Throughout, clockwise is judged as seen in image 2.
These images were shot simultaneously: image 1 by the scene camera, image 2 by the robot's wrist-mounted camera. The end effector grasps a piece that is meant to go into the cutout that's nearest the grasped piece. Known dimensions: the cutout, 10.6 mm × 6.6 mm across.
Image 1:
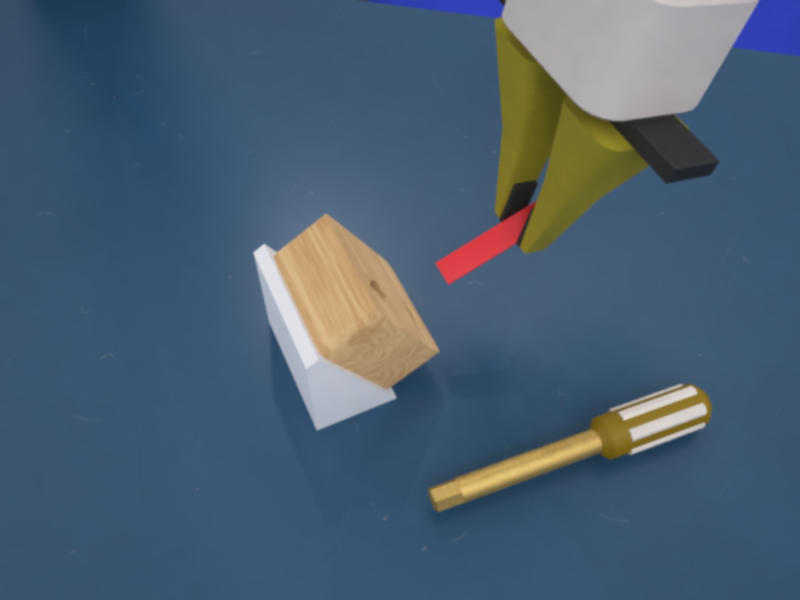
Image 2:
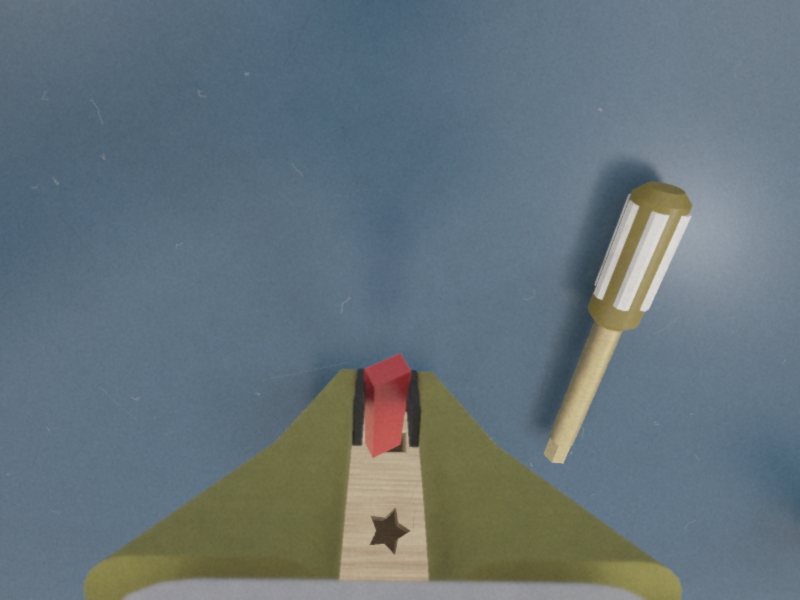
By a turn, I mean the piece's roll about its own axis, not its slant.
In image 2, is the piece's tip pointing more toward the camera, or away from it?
away
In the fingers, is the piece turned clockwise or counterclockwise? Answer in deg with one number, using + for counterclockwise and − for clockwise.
27.8
